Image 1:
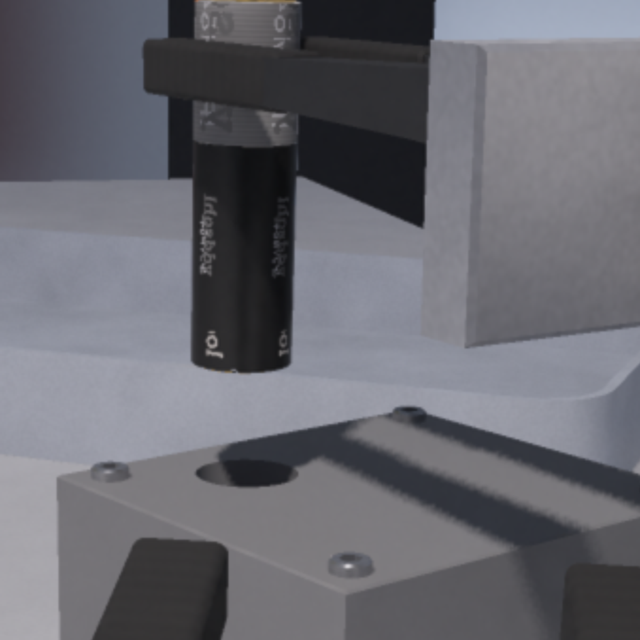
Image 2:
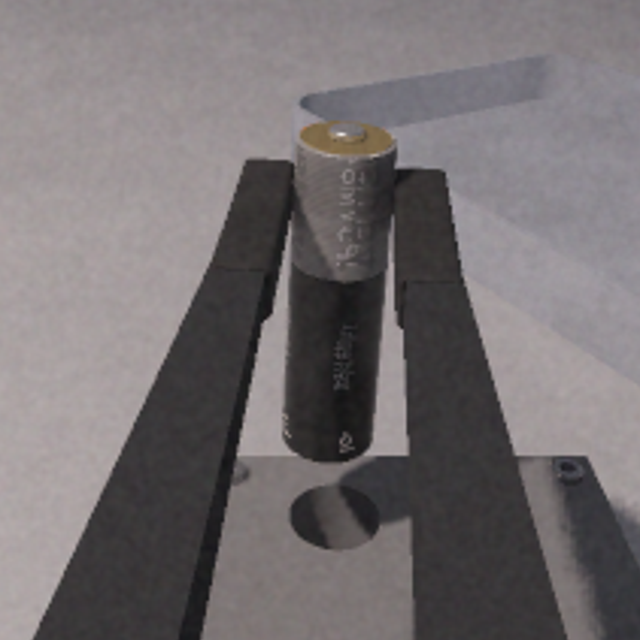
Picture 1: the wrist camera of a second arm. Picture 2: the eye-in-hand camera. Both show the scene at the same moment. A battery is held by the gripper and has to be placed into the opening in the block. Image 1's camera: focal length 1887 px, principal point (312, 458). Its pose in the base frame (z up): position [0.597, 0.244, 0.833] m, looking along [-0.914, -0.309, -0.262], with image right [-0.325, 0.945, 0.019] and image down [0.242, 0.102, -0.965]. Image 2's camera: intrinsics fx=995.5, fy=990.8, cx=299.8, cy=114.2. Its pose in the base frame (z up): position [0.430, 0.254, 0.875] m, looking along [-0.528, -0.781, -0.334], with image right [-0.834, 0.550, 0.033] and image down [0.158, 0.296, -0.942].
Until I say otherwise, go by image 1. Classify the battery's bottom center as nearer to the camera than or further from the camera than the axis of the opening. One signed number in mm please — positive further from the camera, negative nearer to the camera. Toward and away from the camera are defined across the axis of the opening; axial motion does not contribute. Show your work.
Image 1: bottom at (241, 363), opening at (246, 473)
Image 2: bottom at (327, 435), opening at (334, 516)
Let g be the gap along the axis, d the offset away from image 1's camera, and s the offset to the right in image 1
s ≈ -1.0 mm
In image 1 it looks 15.4 mm out along the axis: 0.96 g + 0.27 d = 15.4
In image 2 it looks -1.9 mm across the axis (right is positive): 0.52 d + 0.85 s = -1.9
Solving: g = 16.6 mm, d = -2.0 mm
Answer: -2.0
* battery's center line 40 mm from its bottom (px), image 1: (246, 74)
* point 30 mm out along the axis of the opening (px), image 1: (249, 267)
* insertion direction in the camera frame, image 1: [-0.02, 0.96, 0.26]
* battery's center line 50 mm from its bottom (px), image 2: (346, 136)
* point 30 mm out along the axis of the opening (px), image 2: (343, 358)
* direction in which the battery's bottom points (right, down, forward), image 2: [-0.05, 0.94, 0.34]
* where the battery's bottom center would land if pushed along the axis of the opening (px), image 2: (322, 520)
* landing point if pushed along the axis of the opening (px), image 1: (240, 476)
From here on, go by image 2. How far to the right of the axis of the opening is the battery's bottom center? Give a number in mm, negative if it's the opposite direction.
-1.9
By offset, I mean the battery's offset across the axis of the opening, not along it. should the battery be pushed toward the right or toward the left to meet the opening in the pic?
toward the right
